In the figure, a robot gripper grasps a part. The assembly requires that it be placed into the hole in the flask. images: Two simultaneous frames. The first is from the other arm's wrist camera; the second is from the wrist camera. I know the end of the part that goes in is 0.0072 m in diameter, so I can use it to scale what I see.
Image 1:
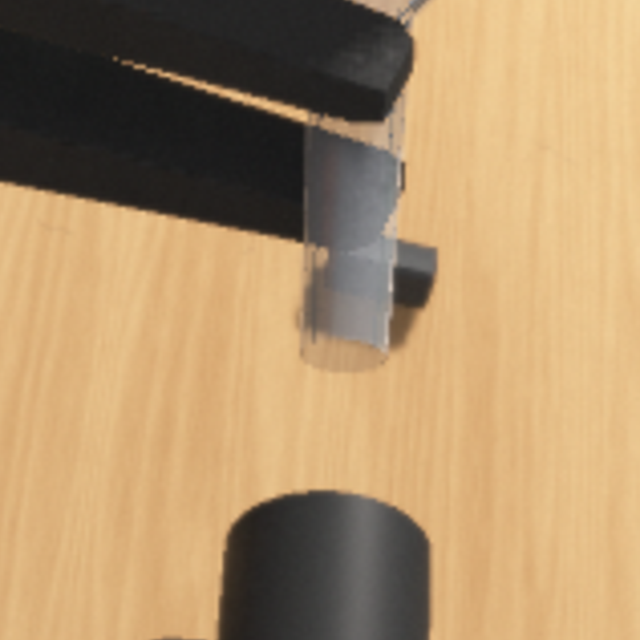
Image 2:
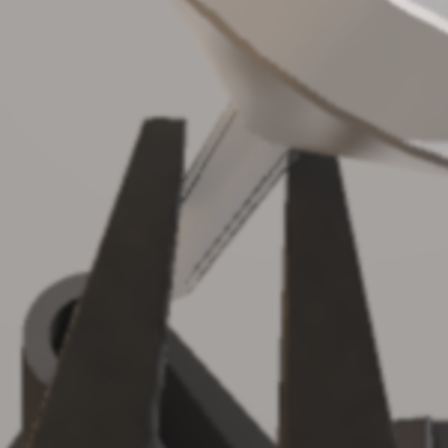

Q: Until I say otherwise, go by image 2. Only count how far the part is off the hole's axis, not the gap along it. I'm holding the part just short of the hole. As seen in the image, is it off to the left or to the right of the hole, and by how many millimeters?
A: To the right, 6 mm

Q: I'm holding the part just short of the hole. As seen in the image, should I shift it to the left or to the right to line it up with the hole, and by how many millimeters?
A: To the left, 6 mm

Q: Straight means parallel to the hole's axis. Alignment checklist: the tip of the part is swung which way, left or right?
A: left

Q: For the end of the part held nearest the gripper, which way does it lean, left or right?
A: right

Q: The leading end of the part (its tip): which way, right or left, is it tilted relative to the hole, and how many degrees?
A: Left, 16°
